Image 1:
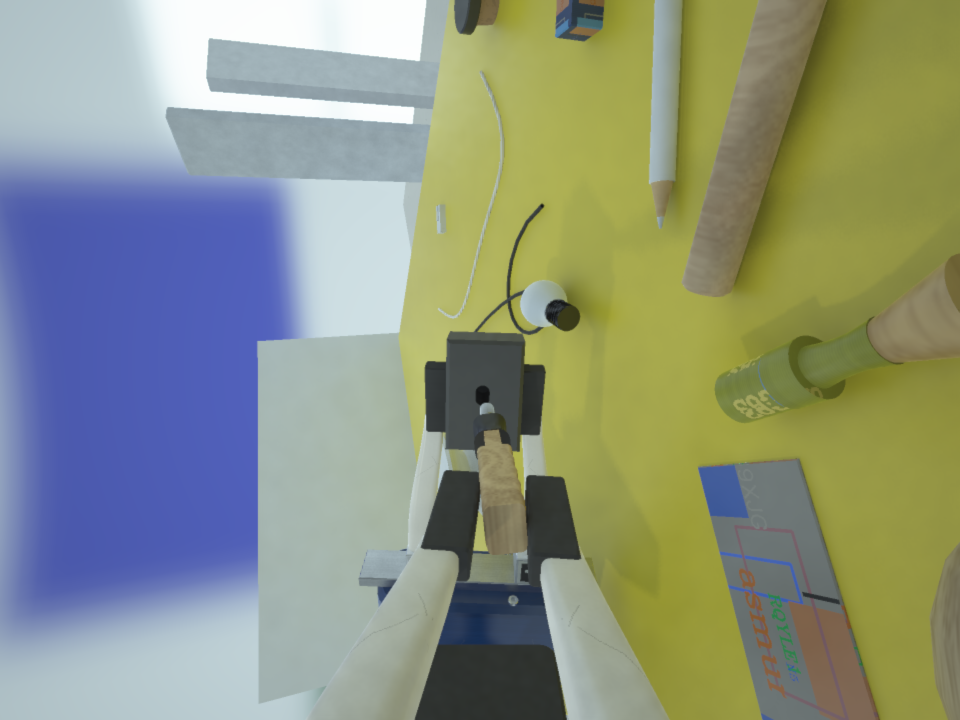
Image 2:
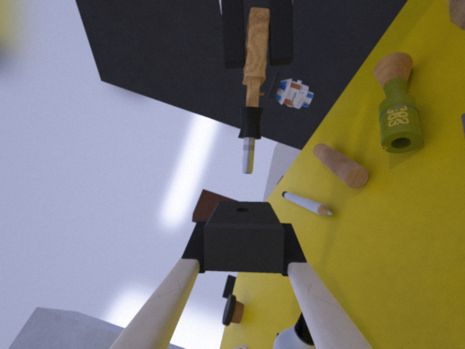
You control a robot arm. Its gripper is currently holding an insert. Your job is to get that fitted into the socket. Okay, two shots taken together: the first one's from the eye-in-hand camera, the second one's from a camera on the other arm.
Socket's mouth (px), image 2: (242, 209)
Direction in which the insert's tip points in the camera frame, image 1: [-0.04, -0.23, 0.97]
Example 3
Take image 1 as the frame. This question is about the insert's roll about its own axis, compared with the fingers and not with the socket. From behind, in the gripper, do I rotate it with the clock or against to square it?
with
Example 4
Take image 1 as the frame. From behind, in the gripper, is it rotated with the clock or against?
against
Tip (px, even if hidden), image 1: (487, 411)
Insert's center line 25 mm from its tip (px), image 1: (491, 441)
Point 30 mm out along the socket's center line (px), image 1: (481, 425)
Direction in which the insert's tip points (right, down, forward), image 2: [-0.07, 0.99, 0.08]
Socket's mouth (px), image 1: (482, 395)
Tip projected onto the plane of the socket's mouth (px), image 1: (487, 396)
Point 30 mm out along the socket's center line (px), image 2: (243, 145)
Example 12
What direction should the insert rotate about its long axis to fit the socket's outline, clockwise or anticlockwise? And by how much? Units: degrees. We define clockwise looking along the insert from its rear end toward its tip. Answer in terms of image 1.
6.9° clockwise
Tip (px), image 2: (246, 173)
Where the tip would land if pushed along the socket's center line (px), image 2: (246, 209)
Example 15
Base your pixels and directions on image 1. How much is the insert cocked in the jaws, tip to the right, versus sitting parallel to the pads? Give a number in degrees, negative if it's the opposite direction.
-6.4
